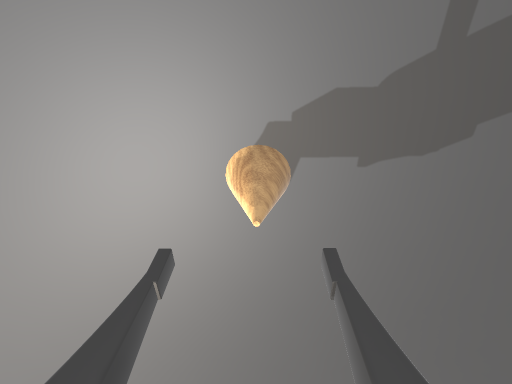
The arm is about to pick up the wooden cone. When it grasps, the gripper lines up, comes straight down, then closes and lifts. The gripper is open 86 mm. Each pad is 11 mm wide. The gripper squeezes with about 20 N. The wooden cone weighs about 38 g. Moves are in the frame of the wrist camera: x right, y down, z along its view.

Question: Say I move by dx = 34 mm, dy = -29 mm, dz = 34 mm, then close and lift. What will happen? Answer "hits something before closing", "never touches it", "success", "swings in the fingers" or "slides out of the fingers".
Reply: success
